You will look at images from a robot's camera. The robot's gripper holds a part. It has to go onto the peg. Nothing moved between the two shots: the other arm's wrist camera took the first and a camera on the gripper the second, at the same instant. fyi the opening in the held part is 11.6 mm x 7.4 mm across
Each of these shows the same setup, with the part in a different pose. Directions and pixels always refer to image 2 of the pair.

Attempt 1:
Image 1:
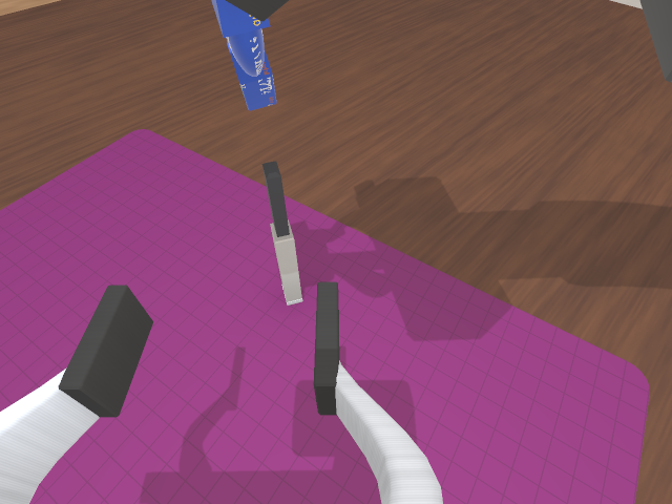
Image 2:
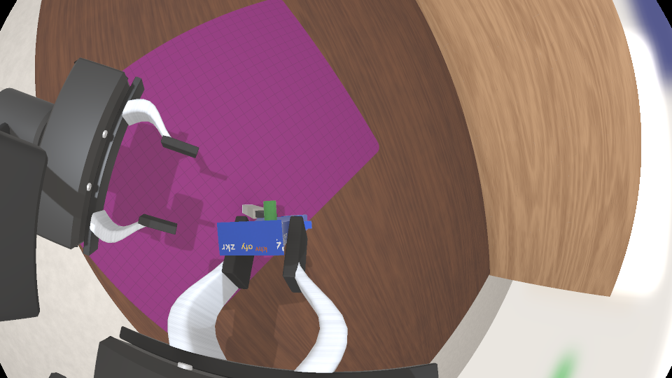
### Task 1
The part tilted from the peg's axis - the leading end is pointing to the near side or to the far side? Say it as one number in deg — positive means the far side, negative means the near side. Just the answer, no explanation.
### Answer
+34

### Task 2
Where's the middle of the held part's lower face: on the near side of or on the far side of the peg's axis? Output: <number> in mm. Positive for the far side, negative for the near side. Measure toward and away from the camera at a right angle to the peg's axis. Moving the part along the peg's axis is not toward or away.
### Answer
+9.7

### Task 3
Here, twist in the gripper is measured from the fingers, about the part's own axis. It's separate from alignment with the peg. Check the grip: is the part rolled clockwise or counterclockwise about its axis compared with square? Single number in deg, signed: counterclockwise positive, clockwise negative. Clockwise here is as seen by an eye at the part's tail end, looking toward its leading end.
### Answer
+3

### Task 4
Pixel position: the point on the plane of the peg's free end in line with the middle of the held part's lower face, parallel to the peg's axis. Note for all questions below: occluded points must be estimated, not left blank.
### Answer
[283, 218]

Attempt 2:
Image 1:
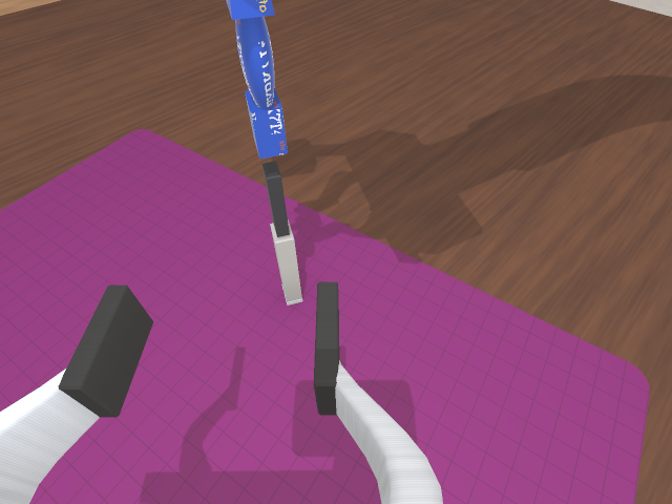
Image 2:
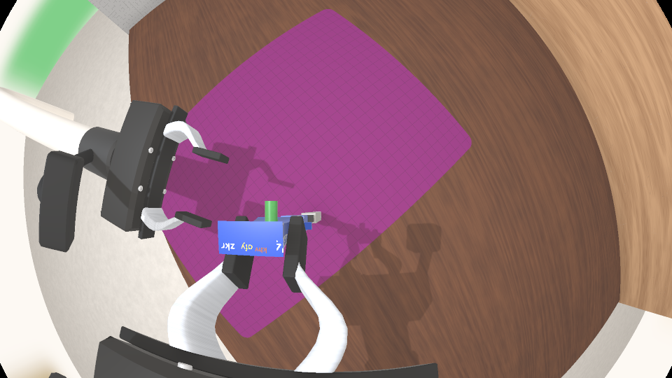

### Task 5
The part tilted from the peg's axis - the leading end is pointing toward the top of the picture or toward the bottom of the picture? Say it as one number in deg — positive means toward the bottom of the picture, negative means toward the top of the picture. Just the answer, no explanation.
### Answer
0

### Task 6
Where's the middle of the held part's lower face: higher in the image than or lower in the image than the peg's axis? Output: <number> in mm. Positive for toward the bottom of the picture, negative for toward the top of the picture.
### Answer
+1.2

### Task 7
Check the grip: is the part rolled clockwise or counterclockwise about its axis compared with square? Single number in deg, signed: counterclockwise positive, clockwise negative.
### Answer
0

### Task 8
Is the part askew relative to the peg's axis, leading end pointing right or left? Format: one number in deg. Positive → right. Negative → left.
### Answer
0

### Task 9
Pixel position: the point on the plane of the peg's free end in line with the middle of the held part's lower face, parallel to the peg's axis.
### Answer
[300, 221]

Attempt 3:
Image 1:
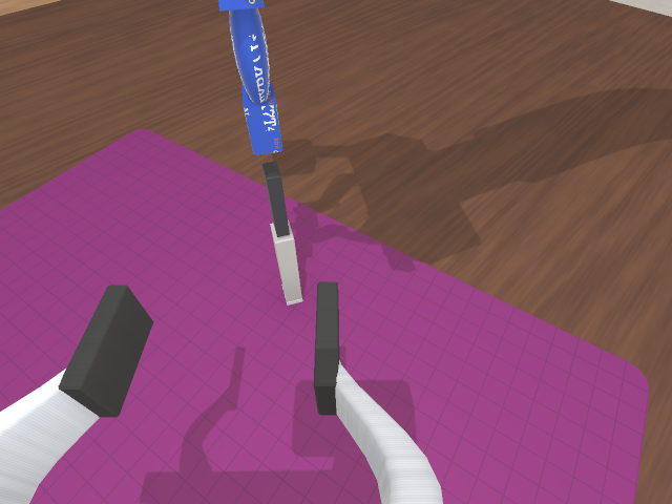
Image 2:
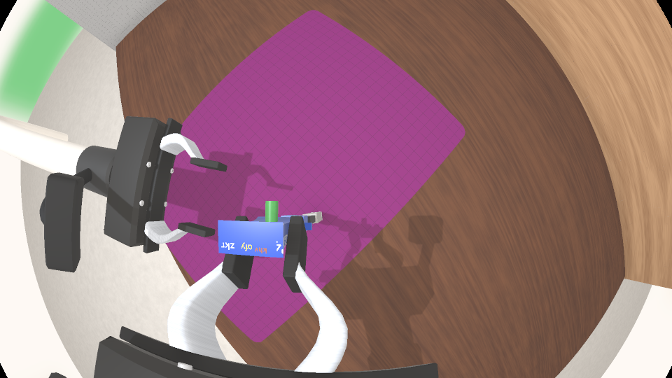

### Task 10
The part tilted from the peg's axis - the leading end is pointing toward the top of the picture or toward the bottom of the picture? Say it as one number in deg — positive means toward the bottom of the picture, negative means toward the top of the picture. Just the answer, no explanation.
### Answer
0

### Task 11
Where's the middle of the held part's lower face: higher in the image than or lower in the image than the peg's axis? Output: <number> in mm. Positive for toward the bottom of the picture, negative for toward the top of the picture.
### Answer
+0.1

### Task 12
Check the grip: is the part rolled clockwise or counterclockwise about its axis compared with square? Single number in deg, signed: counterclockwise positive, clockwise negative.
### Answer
-1

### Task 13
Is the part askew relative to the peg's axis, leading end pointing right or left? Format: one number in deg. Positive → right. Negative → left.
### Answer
0

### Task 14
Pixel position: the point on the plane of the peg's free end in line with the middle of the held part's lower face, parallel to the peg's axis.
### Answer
[300, 221]

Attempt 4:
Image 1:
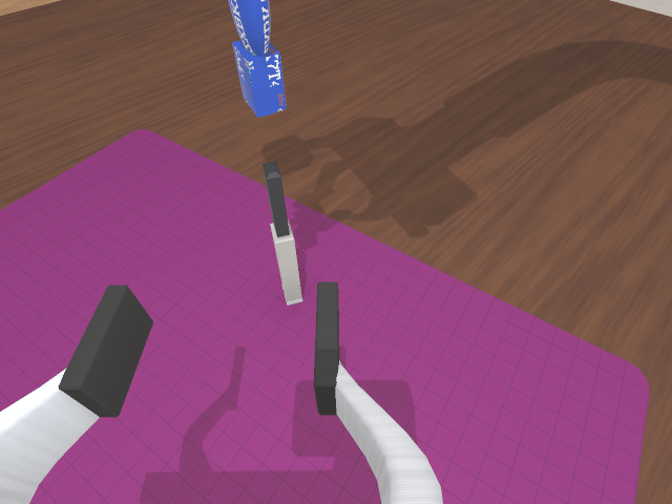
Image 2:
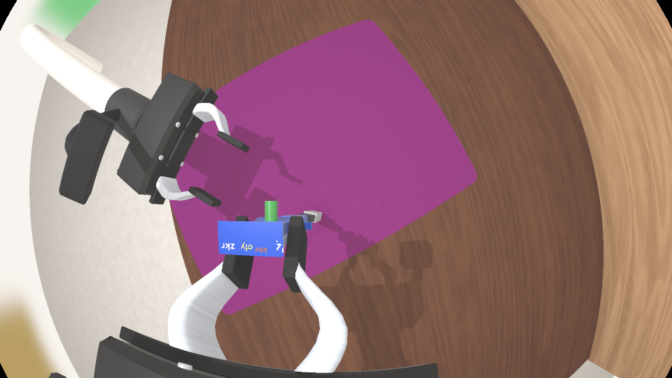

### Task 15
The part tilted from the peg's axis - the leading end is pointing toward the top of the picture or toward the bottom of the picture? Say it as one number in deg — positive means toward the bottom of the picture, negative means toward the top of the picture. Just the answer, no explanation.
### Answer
0

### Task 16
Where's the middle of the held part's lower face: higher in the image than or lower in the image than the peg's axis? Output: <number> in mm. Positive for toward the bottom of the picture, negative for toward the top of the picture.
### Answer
+1.6

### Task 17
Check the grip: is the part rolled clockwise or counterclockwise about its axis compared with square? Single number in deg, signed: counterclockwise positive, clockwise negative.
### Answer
0

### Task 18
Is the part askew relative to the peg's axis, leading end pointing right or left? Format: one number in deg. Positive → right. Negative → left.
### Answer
0

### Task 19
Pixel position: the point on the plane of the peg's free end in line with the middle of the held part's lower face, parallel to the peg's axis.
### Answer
[303, 220]
